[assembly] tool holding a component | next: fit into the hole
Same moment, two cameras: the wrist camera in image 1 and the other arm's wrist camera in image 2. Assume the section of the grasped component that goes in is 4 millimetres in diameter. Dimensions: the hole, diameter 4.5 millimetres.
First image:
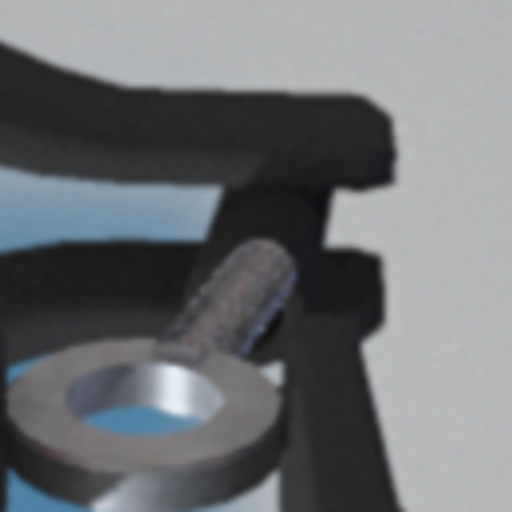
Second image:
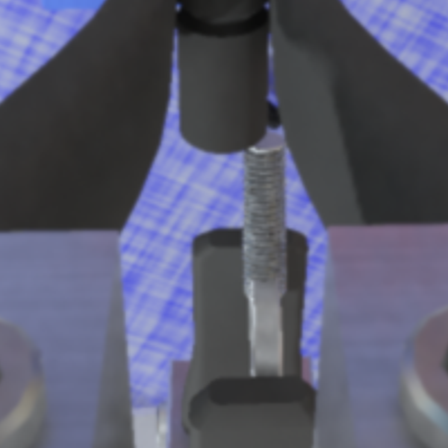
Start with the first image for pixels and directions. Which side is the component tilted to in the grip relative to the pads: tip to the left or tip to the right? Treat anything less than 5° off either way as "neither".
right
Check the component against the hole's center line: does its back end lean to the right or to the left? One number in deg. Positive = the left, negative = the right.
10.9
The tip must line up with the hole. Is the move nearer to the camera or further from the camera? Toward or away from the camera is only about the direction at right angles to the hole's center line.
further
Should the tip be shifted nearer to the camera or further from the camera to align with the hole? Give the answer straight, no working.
further
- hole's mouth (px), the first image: [246, 313]
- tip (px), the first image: [263, 270]
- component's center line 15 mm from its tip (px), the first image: [175, 379]
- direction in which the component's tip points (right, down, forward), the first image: [0.33, -0.44, 0.83]
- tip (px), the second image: [264, 139]
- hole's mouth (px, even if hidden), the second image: [223, 130]
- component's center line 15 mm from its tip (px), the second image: [264, 288]
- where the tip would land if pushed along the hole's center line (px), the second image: [264, 122]
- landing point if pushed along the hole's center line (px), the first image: [266, 258]
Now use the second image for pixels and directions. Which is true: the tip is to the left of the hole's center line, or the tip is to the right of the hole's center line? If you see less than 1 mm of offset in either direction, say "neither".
right
